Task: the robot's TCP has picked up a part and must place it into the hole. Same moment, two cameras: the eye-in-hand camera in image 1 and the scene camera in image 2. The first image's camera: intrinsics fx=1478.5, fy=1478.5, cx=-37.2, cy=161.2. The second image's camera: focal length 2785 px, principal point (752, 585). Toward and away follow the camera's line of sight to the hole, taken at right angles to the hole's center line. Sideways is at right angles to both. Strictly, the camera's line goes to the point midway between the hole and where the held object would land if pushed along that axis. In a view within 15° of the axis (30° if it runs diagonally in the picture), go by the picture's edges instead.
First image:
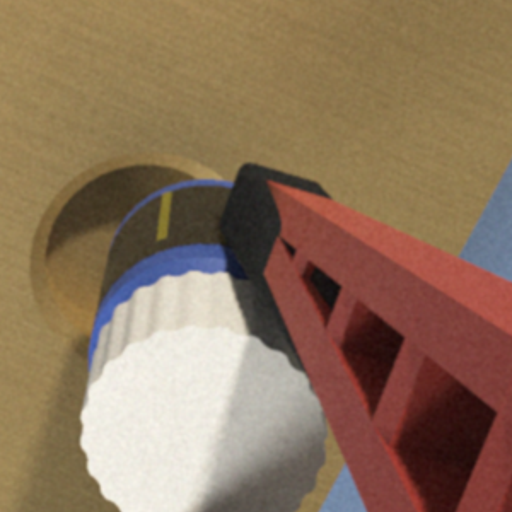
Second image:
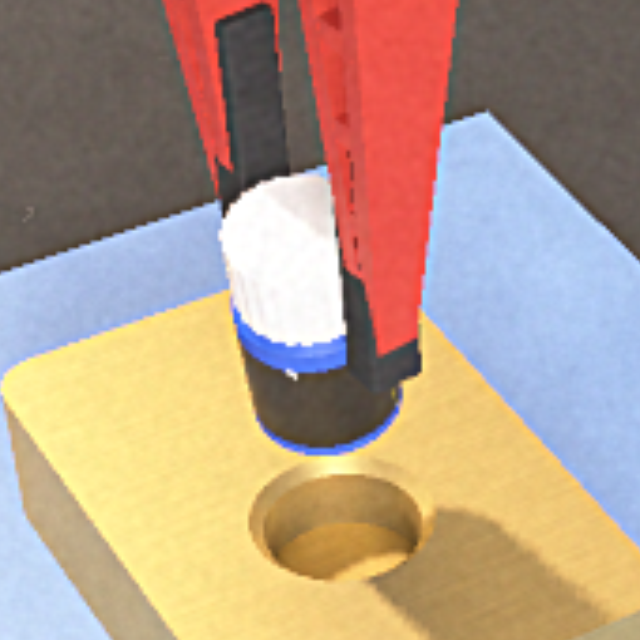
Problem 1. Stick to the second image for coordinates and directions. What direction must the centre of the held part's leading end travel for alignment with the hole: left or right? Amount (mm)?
right, 0.6 mm

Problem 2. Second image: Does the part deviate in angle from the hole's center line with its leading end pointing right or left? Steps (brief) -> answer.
Leading end at (329, 405)
30 mm back along its center line: (304, 270)
If it were straight, that would be at (316, 243)
The difference has a component of 13.8 px left
At about 7.22 px/mm, that's 13.8 / 7.22 = 1.9 mm
Its rear end leans asin(1.9 / 30) = 4° that way, so its leading end points right
Final answer: right

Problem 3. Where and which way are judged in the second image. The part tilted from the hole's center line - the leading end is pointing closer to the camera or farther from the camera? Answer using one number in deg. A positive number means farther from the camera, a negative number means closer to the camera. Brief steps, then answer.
If it were straight, the part would be seen about 50° from end-on
It's seen about 39° from end-on
Its rear end leans 50 - 39 = 11° closer to the camera, so its leading end points farther from the camera
Final answer: 11

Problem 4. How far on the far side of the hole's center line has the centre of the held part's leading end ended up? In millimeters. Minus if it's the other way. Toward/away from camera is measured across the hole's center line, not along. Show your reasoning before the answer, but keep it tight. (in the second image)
The second image: leading end at (329, 405), hole at (342, 516)
The first image: leading end at (208, 268), hole at (145, 264)
Let g be the gap along the axis, d the offset away from the second image's camera, and s the offset to the right in the second image
s ≈ -0.6 mm
In the second image it looks 16.5 mm out along the axis: 0.74 g + 0.67 d = 16.5
In the first image it looks 6.2 mm across the axis (right is positive): 0.95 d + 0.31 s = 6.2
Solving: g = 16.2 mm, d = 6.7 mm
Final answer: 6.7
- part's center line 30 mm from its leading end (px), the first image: (203, 392)
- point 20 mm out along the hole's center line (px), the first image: (169, 322)
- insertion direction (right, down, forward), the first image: [-0.01, -0.24, 0.97]
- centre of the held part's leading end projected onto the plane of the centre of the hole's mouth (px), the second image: (336, 487)
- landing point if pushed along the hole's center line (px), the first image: (185, 225)
